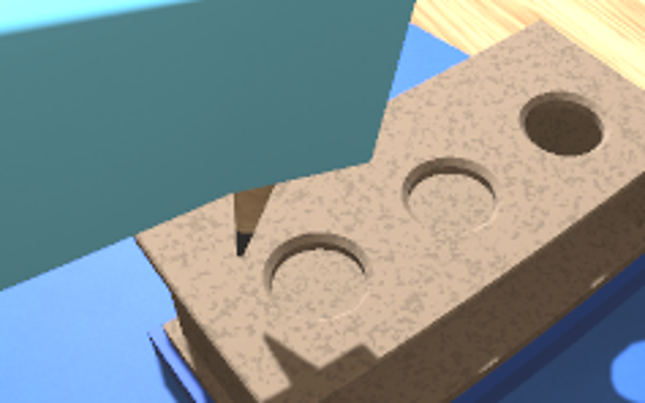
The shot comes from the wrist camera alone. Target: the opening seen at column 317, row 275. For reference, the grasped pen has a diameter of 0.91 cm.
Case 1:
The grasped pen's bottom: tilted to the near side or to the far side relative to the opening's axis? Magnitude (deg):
near side, 8°
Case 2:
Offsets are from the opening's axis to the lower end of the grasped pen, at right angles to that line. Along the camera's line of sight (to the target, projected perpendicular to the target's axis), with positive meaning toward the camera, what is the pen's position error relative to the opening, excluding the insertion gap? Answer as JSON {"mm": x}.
{"mm": 1}
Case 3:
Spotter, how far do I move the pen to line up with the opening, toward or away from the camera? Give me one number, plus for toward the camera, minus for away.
-1 mm
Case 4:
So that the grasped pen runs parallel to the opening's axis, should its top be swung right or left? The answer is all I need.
left
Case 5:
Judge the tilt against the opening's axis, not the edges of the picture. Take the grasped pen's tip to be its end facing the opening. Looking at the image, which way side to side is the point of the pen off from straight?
Left
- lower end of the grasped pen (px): [240, 255]
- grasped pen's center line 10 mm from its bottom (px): [251, 196]
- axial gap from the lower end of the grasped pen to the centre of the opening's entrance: 8 mm
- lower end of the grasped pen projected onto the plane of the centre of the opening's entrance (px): [246, 291]
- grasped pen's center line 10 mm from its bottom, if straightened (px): [230, 205]
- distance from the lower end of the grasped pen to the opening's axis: 10 mm
